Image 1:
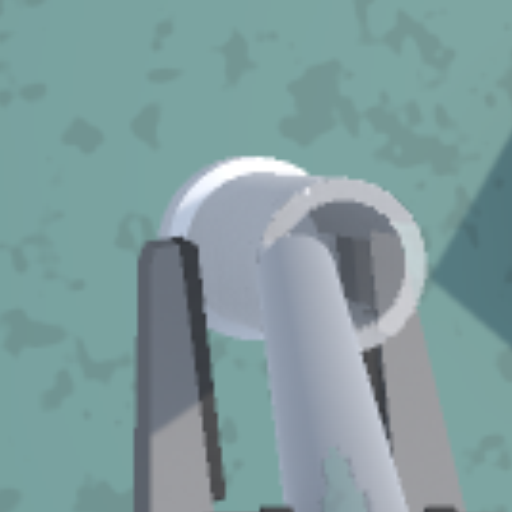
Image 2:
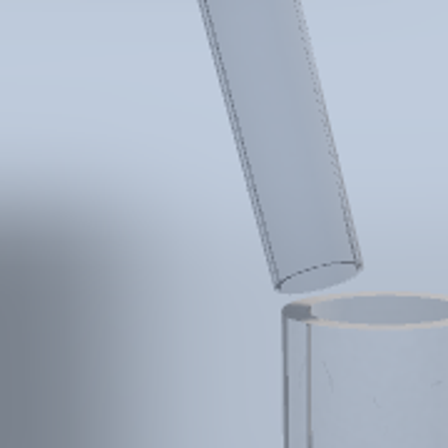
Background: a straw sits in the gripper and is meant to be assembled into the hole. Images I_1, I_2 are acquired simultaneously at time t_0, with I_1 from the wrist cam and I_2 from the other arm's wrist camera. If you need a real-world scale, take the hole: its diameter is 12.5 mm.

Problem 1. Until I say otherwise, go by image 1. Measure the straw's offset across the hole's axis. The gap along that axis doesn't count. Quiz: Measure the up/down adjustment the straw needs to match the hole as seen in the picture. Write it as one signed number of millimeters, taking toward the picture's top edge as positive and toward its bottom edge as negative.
+1.5 mm

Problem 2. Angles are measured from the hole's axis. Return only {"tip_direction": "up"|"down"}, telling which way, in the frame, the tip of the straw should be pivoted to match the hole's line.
{"tip_direction": "down"}

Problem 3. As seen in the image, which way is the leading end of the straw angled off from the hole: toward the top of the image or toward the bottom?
top

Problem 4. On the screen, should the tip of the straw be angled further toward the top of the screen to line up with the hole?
No

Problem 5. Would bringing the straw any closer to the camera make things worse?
Yes

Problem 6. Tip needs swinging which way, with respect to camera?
Toward the camera.

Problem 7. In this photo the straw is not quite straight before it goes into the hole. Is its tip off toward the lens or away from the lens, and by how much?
Away from the lens, 11°
